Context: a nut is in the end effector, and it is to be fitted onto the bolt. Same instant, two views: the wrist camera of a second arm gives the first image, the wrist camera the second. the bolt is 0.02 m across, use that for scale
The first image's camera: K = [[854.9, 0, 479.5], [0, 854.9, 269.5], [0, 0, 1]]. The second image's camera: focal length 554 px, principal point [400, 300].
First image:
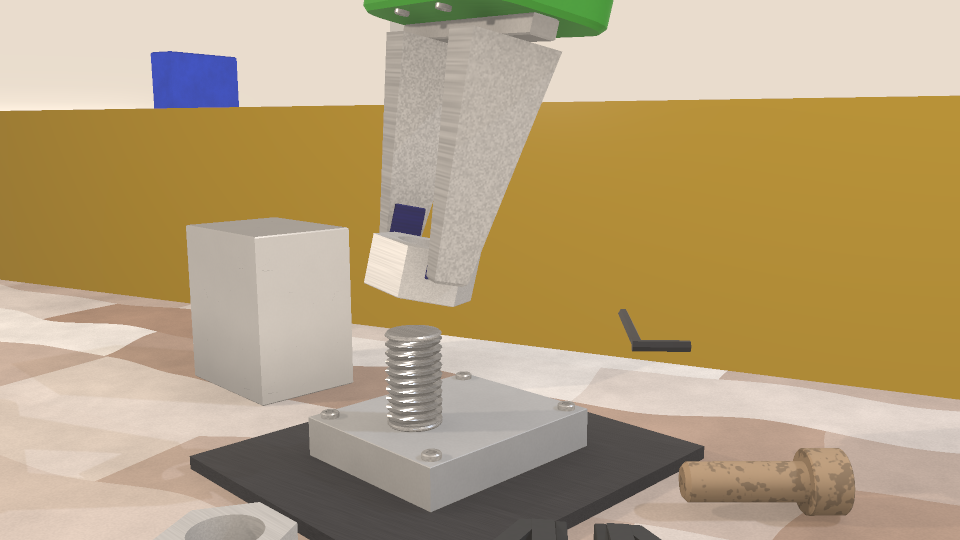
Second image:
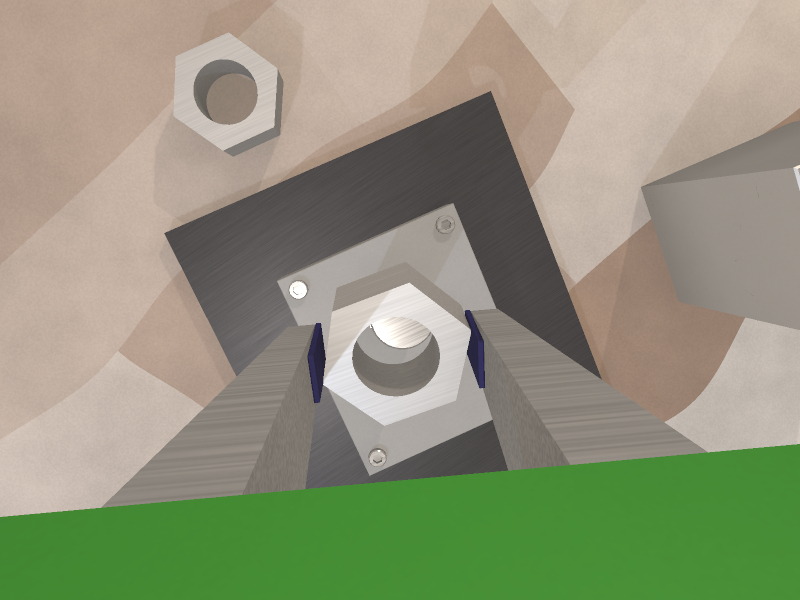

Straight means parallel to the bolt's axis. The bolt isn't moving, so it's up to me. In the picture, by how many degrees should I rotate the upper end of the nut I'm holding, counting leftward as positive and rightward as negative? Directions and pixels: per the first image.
12°
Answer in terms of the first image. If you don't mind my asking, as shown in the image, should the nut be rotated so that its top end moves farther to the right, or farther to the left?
Its top end should move 12° farther to the left.
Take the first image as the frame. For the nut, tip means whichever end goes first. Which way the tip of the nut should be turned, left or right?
It should be turned to the right.
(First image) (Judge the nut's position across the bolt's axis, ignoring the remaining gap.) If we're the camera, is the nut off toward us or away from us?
toward us
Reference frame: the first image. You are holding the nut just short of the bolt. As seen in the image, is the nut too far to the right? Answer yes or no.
Yes
